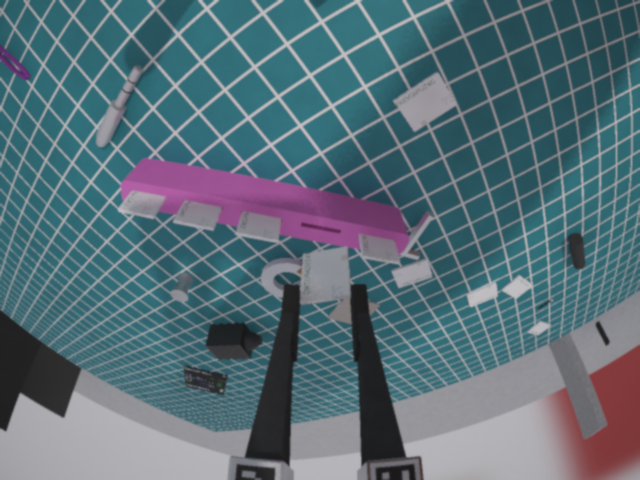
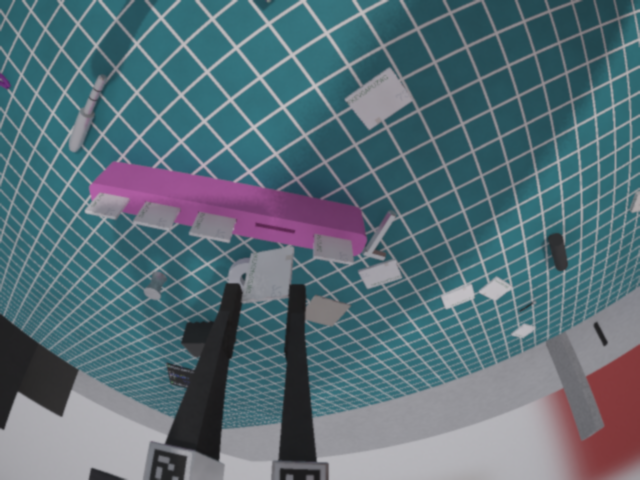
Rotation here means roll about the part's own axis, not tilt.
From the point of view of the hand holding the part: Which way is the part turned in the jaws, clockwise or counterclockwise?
counterclockwise
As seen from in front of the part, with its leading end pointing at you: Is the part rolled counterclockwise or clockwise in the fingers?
clockwise
